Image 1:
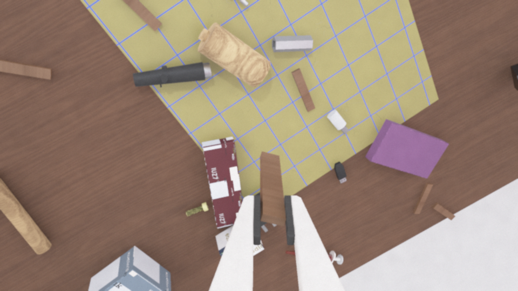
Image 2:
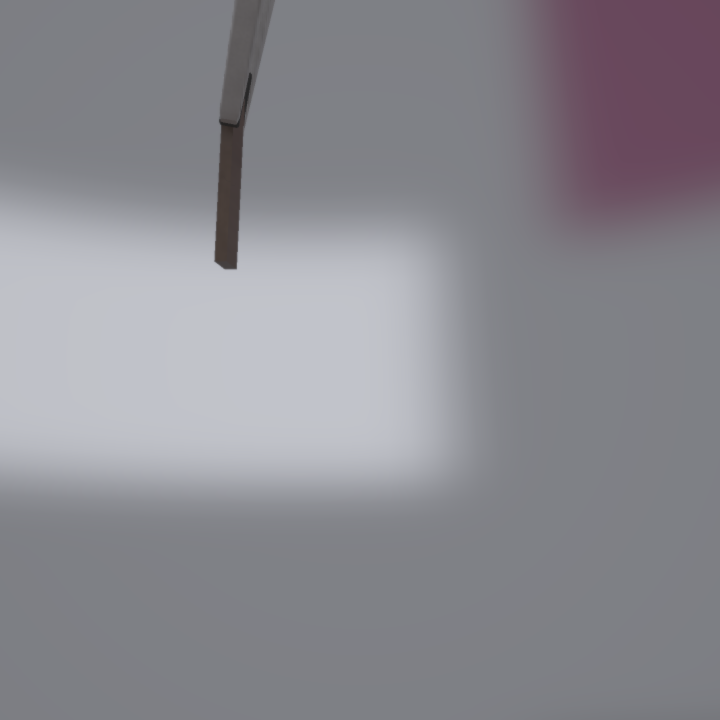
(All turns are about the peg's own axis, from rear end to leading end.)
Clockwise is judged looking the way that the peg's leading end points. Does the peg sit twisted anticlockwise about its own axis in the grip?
no
